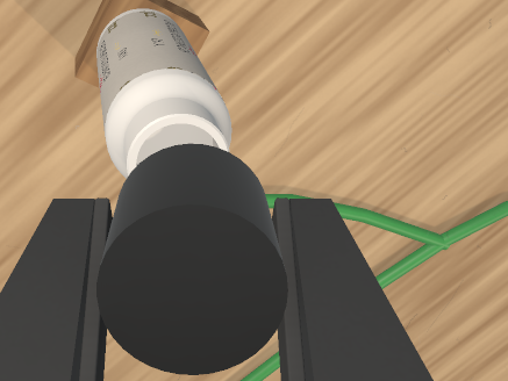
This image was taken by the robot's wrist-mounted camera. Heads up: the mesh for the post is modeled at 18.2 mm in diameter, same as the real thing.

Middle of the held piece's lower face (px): x=192, y=215
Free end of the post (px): x=179, y=164
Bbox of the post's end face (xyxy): [126, 114, 230, 210]
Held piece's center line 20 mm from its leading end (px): x=192, y=277
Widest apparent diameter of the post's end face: 105 px
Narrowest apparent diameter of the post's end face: 95 px
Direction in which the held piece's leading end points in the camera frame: [0.00, -0.34, 0.94]
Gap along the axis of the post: 20.8 mm
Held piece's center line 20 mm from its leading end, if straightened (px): x=215, y=288
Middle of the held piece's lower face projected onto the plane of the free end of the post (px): x=174, y=161
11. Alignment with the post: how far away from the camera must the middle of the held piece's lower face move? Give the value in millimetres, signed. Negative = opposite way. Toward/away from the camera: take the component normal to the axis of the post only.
0.7
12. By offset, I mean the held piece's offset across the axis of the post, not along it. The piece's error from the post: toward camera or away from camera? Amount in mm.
Toward camera, 0.7 mm.
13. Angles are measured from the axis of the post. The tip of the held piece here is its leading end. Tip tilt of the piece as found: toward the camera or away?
As found, the tip is tilted 7° away from the camera.
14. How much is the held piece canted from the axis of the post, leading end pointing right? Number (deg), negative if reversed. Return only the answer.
7
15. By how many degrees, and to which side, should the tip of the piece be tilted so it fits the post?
7° to the left
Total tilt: 10°
